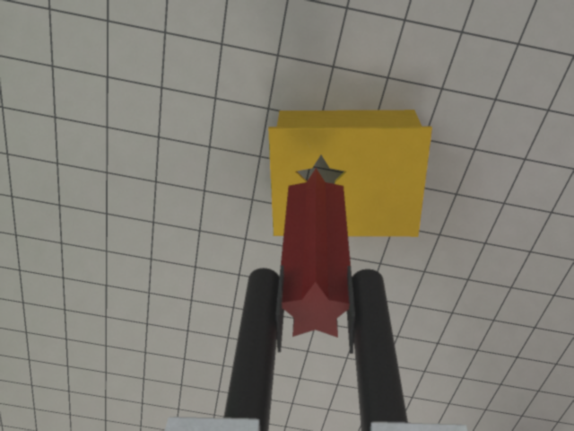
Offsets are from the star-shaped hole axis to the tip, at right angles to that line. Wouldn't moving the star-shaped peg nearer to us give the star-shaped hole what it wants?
No
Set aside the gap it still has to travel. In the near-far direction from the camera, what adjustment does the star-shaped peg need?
Move it farther from the camera.
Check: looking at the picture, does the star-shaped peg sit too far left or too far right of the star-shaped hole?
Too far left
